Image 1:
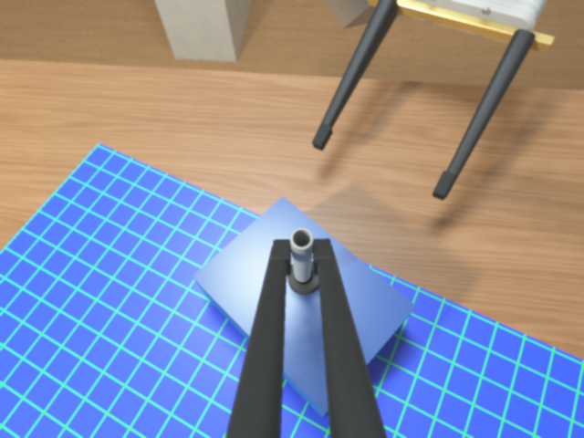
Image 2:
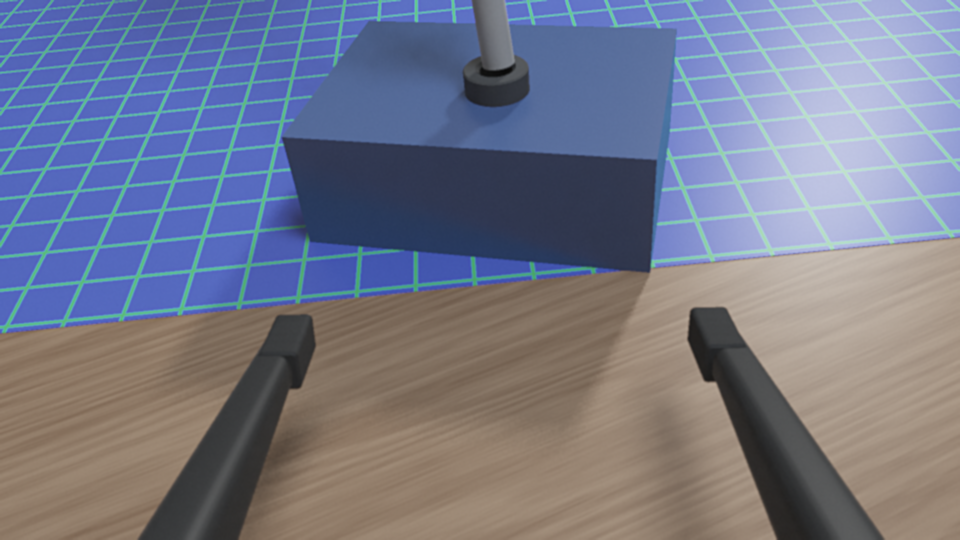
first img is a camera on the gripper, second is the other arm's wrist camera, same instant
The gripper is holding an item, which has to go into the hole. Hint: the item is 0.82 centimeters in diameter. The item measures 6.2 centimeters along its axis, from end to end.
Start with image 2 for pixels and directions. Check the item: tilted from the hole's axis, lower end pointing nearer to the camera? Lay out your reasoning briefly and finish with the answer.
Lower end at (498, 63)
10 mm back along its center line: (492, 25)
If it were straight, that would be at (495, 26)
The difference has a component of 2.3 px further from the camera
At about 1.75 px/mm, that's 2.3 / 1.75 = 1.3 mm
Its tail end leans asin(1.3 / 10) = 7° that way, so its lower end points nearer to the camera
Final answer: yes
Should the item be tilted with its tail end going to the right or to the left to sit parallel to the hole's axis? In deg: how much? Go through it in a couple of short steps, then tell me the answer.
Lower end at (498, 63)
10 mm back along its center line: (492, 25)
If it were straight, that would be at (495, 26)
The difference has a component of 3.5 px to the left
At about 4.03 px/mm, that's 3.5 / 4.03 = 0.9 mm
Its tail end leans asin(0.9 / 10) = 5° that way, so its lower end points to the right
Final answer: right, 5°
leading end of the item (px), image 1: (302, 273)
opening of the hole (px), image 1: (304, 274)
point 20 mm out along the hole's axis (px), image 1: (303, 258)
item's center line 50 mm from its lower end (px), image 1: (301, 247)
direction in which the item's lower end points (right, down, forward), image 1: [0.03, 0.33, 0.94]
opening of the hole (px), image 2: (495, 67)
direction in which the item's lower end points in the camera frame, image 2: [0.17, 0.83, 0.54]
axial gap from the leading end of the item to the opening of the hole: 0.8 mm
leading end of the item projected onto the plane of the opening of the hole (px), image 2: (498, 66)
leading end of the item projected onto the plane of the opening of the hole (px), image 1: (302, 274)
